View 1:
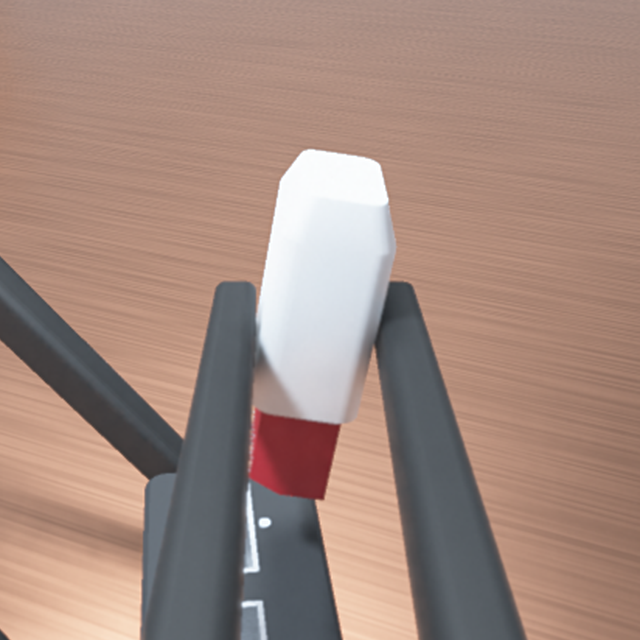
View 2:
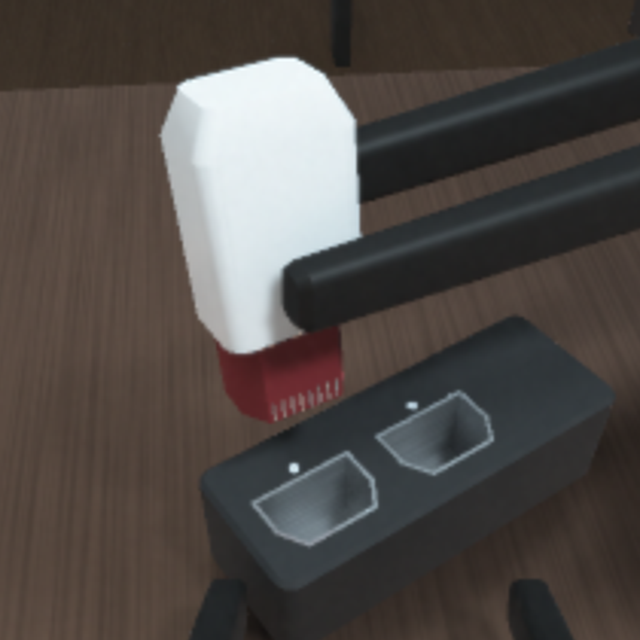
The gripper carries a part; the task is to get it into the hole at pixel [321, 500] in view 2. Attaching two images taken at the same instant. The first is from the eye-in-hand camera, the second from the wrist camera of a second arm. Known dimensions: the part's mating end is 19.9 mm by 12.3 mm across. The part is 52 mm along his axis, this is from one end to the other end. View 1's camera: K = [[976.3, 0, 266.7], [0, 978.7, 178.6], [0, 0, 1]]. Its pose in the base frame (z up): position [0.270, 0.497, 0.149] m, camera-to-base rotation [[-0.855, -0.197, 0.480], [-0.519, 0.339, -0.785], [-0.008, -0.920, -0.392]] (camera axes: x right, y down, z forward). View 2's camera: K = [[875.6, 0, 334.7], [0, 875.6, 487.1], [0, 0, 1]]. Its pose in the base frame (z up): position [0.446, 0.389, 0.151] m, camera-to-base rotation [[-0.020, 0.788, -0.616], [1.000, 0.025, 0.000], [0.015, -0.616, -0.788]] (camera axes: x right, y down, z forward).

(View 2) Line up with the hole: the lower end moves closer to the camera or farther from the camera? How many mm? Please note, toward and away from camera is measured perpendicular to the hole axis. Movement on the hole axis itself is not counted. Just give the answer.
11.8 mm closer
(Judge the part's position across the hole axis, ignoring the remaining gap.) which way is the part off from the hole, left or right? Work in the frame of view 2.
left
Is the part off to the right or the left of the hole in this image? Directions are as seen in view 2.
The left
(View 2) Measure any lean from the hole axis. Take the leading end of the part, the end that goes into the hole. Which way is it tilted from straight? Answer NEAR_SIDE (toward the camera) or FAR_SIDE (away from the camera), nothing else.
NEAR_SIDE
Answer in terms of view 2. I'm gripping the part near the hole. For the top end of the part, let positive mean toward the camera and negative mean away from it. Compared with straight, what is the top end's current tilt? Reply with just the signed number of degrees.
-8
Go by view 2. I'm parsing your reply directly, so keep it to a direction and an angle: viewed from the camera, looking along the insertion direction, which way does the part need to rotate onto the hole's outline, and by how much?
counterclockwise 6°
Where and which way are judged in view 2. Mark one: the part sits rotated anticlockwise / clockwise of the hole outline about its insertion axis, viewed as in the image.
clockwise
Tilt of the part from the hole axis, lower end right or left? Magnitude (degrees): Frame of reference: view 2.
4° right
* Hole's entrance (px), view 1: (213,527)
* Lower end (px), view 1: (286,456)
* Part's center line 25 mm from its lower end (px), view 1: (311,331)
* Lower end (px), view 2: (291,391)
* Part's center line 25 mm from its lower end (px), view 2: (274,264)
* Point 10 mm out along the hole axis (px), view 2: (321,466)
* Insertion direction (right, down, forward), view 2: [-0.02, 0.62, 0.79]
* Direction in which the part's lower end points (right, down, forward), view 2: [0.07, 0.72, 0.69]
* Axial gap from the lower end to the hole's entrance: 16.4 mm
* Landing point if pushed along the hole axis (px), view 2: (293,452)
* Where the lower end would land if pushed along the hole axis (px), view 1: (286,531)
